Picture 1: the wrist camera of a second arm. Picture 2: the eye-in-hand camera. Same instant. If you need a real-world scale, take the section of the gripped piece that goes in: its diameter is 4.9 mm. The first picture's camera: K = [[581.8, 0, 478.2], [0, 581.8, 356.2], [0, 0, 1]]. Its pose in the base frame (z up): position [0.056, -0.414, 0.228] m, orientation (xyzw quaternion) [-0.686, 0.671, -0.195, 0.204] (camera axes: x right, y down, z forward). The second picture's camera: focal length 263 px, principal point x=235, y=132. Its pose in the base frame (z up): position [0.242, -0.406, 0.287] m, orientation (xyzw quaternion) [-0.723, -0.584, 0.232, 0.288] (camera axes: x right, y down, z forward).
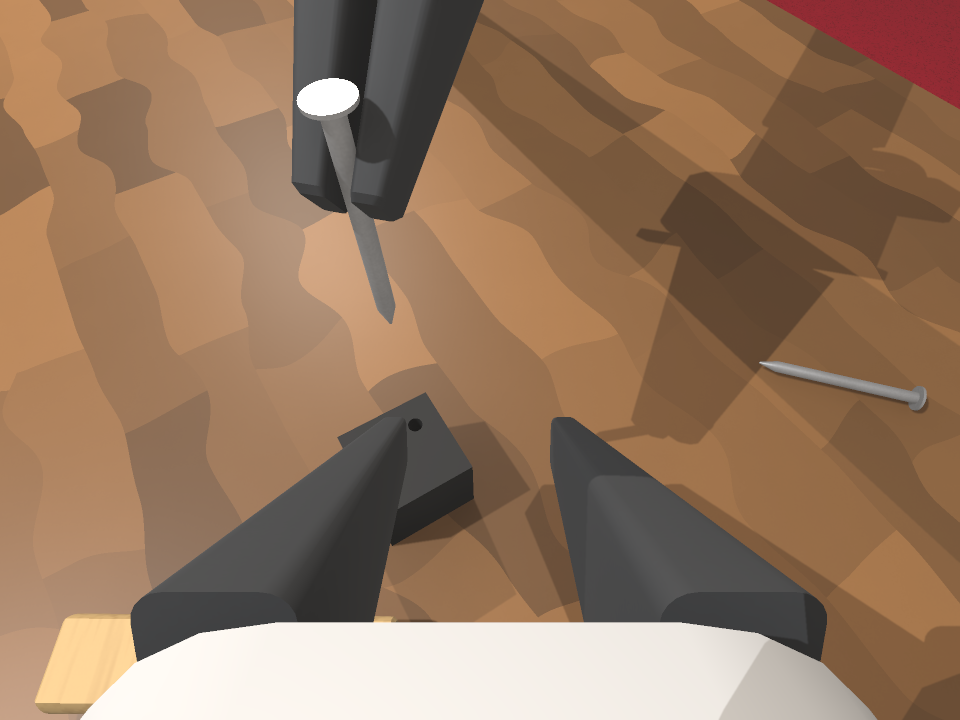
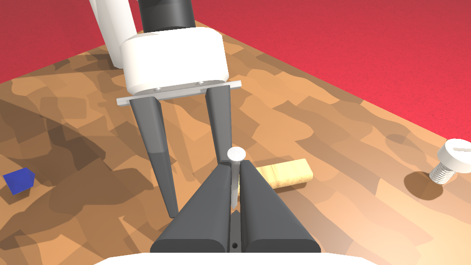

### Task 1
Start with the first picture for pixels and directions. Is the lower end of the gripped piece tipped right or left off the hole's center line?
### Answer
Right
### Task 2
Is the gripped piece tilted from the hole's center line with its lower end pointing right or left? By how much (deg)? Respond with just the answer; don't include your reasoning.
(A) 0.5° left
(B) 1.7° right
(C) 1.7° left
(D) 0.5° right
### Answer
B
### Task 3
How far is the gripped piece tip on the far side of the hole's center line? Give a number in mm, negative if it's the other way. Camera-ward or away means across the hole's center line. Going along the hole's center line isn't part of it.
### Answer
-3
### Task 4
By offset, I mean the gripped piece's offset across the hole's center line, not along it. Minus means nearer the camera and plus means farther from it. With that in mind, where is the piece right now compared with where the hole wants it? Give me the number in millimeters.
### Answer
-3 mm
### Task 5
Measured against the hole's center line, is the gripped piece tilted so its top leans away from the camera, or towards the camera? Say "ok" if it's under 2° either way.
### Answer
ok
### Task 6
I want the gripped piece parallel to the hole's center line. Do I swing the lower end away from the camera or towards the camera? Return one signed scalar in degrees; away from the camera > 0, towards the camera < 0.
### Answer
0.7
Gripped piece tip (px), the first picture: x=390, y=323
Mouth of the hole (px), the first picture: x=415, y=424
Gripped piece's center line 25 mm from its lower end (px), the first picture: x=373, y=259
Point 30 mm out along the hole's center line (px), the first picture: x=406, y=384
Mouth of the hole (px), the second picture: x=234, y=245
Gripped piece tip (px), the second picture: x=233, y=208
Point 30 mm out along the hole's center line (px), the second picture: x=234, y=232
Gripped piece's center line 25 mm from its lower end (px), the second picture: x=234, y=191
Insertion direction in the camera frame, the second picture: [0.00, 0.69, 0.73]
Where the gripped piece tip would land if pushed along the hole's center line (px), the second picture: x=233, y=242
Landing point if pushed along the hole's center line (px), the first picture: x=415, y=431
